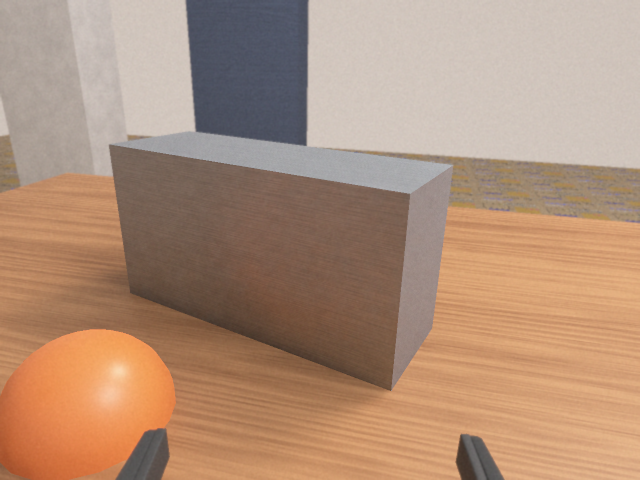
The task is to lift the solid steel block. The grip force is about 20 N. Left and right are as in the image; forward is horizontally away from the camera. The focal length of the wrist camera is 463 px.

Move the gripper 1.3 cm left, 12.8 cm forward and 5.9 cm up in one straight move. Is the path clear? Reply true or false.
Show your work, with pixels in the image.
Path of the gripper's tip: [313, 444] to [290, 104]
Height above the table: 6.4 cm to 12.3 cm
Nothing is in the way.
Answer: true
